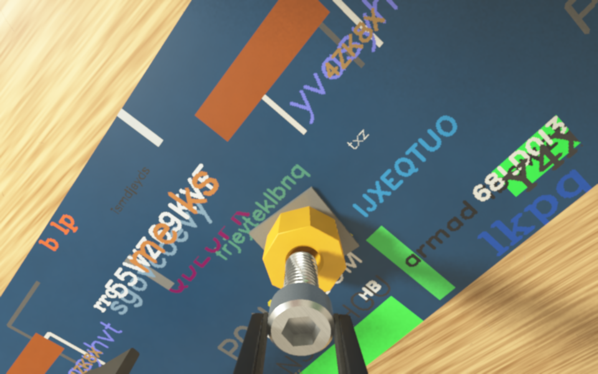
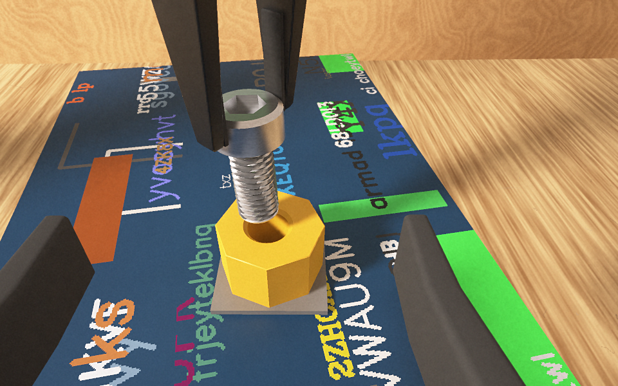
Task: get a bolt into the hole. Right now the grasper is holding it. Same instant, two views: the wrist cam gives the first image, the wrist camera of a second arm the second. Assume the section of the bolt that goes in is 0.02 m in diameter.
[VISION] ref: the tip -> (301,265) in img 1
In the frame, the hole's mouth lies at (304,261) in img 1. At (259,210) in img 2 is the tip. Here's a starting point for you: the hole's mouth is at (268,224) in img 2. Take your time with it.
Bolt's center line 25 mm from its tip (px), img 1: (301,289)
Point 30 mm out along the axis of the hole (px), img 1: (304,291)
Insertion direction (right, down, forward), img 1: [0.01, -0.35, 0.94]
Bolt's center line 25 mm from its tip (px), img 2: (253,169)
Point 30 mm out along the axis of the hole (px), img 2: (265,178)
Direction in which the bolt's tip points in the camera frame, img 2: [0.02, 0.77, 0.64]
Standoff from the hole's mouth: 9 mm
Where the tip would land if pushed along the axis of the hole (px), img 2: (260,223)
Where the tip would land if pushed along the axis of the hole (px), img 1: (301,257)

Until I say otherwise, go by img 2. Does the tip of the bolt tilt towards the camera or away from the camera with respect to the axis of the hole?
Towards

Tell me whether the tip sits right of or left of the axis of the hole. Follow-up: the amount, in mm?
4 mm left

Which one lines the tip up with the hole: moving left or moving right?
Right

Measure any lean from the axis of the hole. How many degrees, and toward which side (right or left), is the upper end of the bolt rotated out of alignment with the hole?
2.4° to the left

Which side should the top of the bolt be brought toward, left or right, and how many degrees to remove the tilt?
Right, 2.4°

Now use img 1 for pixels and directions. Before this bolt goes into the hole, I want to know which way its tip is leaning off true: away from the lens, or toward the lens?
Away from the lens

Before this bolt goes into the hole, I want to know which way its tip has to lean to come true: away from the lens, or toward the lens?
Toward the lens
